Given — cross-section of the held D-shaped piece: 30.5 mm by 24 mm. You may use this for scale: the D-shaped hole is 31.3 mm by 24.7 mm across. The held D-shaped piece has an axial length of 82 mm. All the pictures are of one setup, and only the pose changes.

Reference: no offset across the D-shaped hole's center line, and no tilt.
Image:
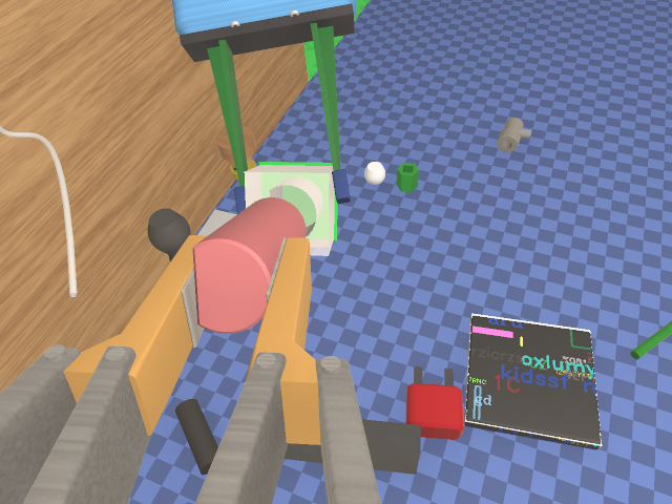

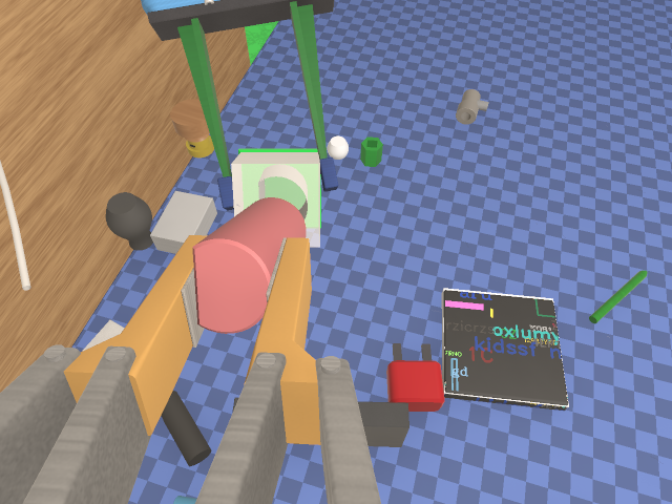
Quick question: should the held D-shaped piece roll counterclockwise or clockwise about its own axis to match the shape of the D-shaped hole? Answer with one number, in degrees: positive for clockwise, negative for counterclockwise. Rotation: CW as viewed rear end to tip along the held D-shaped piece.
0
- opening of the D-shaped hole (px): (277, 206)
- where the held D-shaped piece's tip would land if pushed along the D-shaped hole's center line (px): (277, 212)

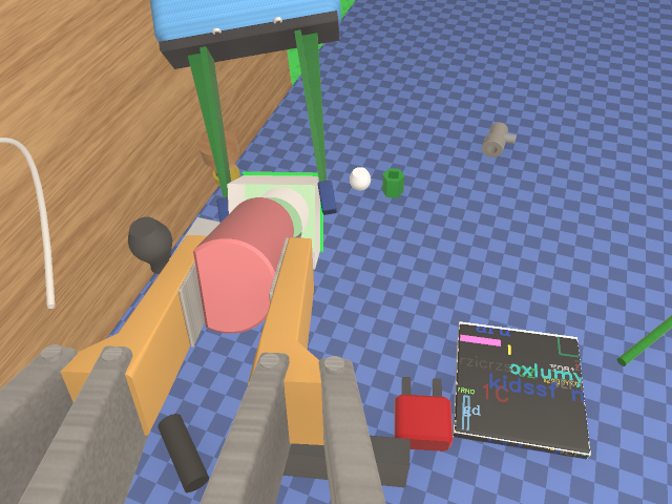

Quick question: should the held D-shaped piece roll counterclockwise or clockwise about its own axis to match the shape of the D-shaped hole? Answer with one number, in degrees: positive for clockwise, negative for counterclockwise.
6
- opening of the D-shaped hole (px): (271, 227)
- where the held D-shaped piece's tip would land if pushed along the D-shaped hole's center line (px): (270, 218)

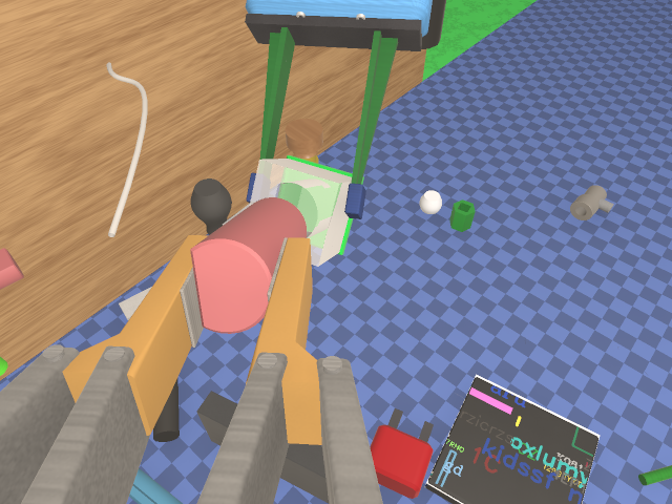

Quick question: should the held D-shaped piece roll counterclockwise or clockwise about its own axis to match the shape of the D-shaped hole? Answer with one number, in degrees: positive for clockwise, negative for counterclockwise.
19
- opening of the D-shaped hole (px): (288, 213)
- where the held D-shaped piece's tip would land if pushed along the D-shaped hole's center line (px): (297, 221)

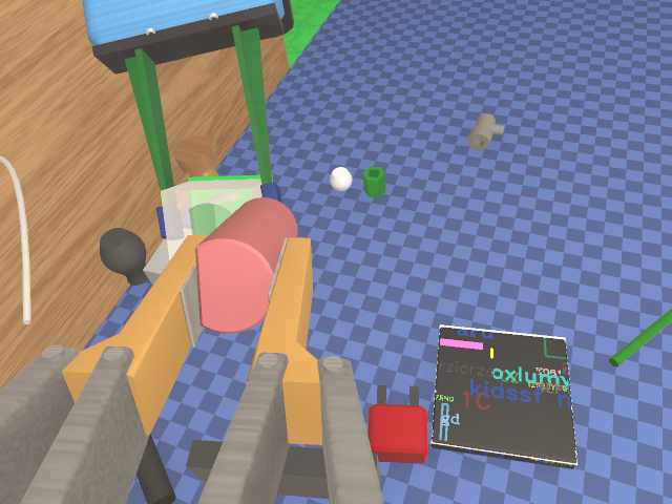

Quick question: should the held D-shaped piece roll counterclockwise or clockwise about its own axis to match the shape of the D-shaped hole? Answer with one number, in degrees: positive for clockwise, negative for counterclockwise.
-3
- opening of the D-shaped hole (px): (210, 235)
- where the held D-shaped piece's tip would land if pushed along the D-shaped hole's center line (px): (269, 225)

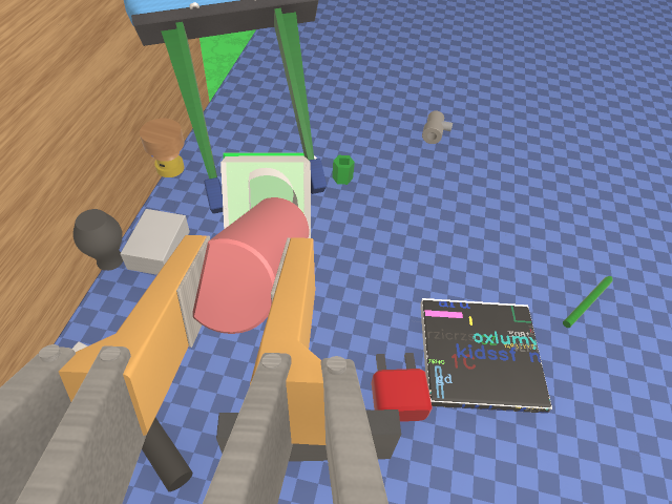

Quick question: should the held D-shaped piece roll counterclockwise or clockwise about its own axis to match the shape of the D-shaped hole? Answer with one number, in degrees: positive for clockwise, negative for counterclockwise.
-15
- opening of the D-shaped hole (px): (267, 206)
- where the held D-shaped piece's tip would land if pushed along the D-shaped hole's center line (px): (274, 217)

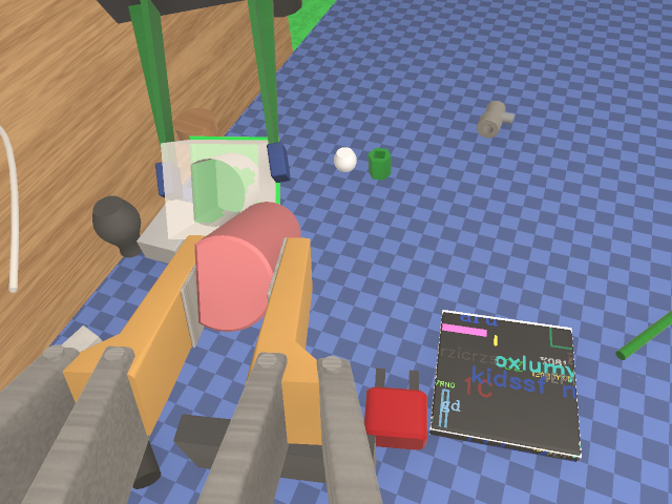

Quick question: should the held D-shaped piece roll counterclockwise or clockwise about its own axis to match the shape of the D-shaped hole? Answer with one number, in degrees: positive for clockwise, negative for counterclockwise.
0
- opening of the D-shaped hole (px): (211, 193)
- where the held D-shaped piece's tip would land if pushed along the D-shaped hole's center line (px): (269, 233)

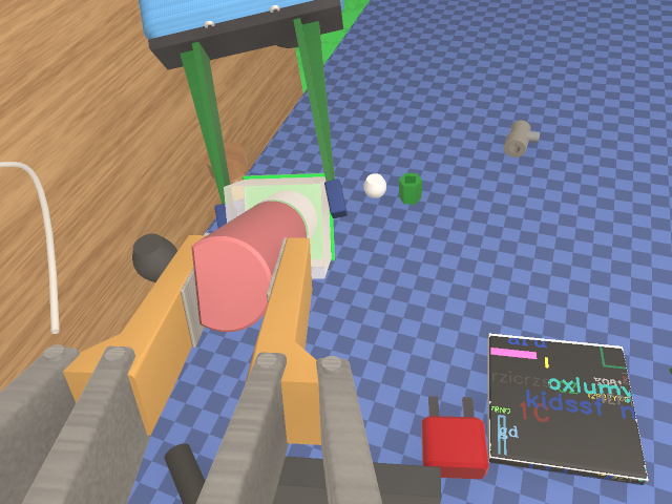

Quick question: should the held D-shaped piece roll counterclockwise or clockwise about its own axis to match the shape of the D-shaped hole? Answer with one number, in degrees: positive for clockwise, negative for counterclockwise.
0
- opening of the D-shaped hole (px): (274, 233)
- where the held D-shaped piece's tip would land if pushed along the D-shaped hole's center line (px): (274, 233)
